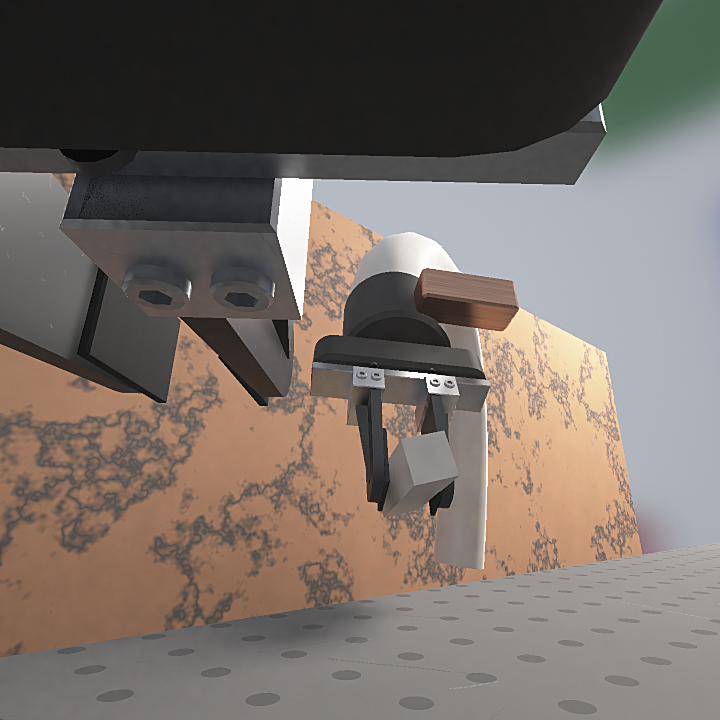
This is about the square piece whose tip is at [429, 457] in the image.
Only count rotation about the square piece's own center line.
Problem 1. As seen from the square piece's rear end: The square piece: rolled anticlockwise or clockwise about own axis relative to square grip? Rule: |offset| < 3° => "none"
Clockwise
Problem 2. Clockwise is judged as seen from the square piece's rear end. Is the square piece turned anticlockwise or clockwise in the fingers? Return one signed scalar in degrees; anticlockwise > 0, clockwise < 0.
-17
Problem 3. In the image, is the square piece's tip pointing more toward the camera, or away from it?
Toward
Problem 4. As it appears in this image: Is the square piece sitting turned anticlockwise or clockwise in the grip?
Anticlockwise
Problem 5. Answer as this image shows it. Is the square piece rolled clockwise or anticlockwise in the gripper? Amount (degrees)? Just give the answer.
Anticlockwise, 17°
